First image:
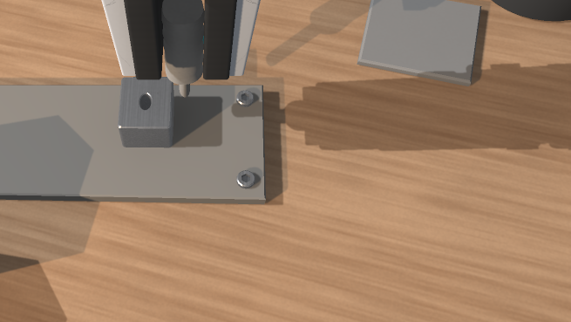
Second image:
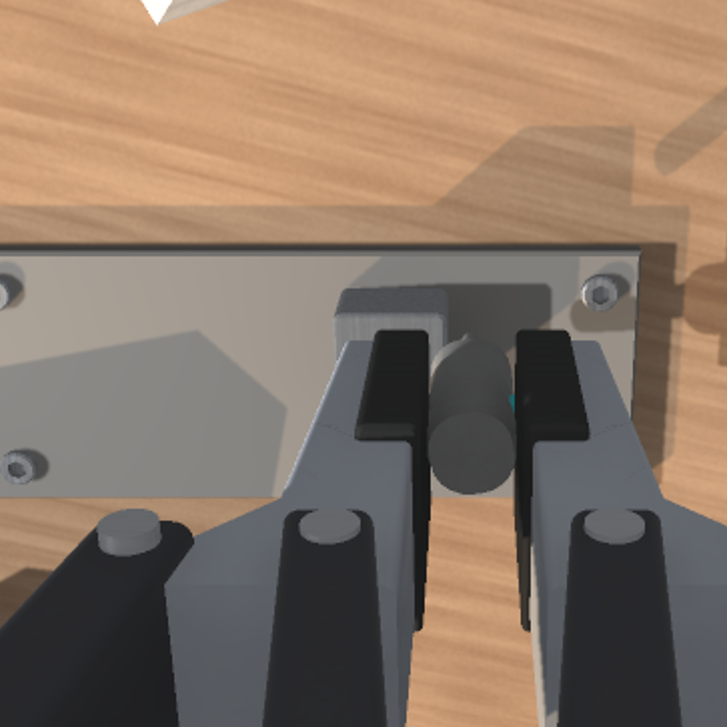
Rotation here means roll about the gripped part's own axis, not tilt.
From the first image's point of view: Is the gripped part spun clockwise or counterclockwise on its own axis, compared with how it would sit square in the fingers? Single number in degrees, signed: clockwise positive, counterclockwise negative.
-7.6

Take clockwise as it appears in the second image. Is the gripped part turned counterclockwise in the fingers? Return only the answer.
yes
